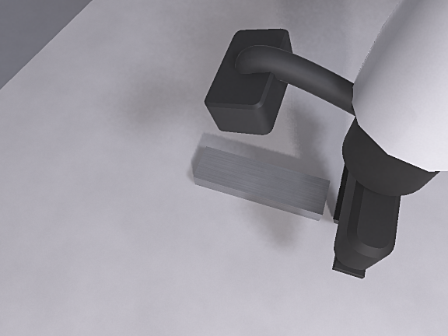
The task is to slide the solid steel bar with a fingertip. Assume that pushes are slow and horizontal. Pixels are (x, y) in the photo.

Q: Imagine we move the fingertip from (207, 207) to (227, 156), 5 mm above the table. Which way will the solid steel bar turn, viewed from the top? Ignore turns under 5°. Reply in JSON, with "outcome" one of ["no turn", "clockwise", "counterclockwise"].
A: {"outcome": "clockwise"}
